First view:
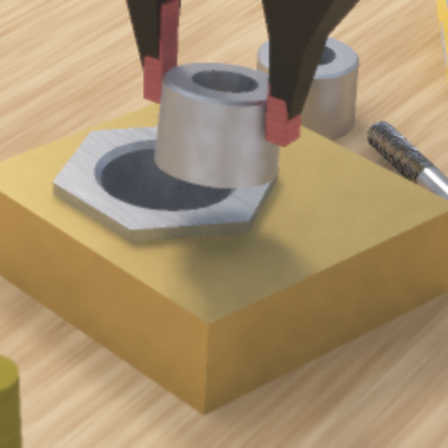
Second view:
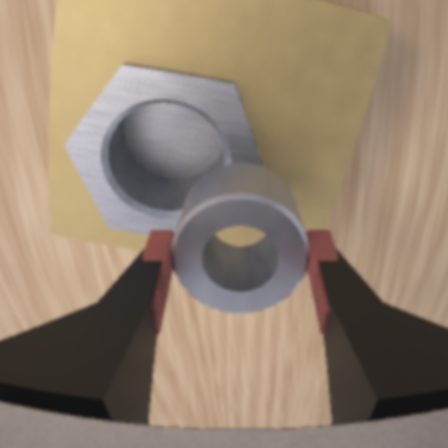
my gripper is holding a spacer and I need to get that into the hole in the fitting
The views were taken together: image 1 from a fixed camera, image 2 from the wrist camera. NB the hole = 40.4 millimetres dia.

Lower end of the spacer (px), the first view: x=215, y=165
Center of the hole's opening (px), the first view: x=166, y=174
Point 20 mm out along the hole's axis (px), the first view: x=169, y=115
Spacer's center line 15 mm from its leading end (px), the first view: x=221, y=116
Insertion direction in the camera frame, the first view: [0.00, 0.93, 0.37]
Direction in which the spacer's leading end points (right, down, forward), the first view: [-0.08, 0.97, 0.24]
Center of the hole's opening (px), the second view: x=164, y=162
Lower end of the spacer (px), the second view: x=240, y=218
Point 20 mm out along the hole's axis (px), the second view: x=155, y=192
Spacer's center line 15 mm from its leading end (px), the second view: x=240, y=241
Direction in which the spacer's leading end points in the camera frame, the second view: [0.00, -0.29, 0.96]
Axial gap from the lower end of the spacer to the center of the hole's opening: 16.8 mm
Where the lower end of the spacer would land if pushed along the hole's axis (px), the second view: x=239, y=191
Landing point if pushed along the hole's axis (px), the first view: x=212, y=215

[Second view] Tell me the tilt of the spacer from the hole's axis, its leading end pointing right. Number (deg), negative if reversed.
3

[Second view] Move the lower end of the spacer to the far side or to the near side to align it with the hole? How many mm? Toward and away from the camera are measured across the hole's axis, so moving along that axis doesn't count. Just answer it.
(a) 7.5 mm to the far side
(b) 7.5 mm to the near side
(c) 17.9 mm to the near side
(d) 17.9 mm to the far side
b

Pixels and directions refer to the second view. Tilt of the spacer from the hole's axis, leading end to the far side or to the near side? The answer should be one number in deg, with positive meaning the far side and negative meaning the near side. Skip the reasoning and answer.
8

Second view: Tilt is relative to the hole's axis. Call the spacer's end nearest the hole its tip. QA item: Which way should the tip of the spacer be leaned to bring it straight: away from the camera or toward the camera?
The tip should be leaned 8° toward the camera.

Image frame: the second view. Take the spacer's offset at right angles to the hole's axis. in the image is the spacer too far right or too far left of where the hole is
too far right

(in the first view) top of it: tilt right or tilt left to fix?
left

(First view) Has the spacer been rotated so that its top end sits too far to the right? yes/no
yes

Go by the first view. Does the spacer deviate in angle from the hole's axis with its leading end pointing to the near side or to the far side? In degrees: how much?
8° to the near side

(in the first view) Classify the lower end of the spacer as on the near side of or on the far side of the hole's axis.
Near side
